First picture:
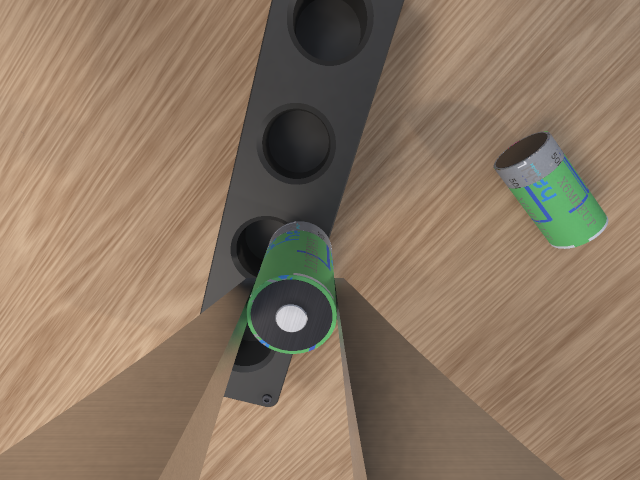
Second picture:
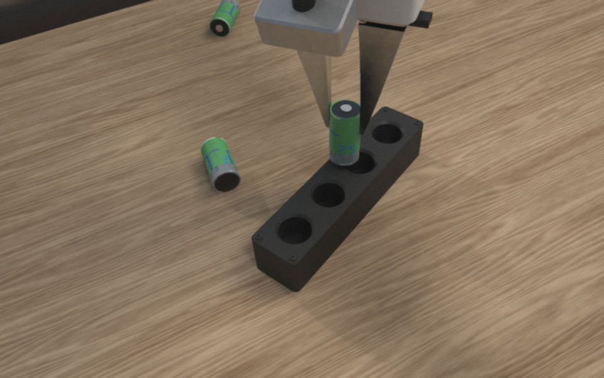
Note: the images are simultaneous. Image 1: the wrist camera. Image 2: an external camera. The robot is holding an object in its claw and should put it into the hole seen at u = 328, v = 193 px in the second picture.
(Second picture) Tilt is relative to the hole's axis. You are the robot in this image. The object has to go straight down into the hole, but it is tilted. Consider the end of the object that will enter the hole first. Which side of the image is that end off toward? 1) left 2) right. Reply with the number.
1
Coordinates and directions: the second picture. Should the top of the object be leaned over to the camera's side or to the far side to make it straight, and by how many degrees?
To the camera's side, 3 degrees.
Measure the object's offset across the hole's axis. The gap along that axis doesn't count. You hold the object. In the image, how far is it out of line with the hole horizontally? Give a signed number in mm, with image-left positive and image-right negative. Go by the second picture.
-12.8 mm
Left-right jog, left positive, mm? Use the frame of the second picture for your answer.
12.8 mm
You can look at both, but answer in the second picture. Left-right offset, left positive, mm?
-12.8 mm
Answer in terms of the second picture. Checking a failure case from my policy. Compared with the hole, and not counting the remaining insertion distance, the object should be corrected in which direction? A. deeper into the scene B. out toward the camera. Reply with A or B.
B
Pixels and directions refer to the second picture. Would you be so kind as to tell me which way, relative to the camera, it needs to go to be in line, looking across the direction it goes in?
Toward the camera
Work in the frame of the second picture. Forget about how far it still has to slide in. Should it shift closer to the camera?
Yes
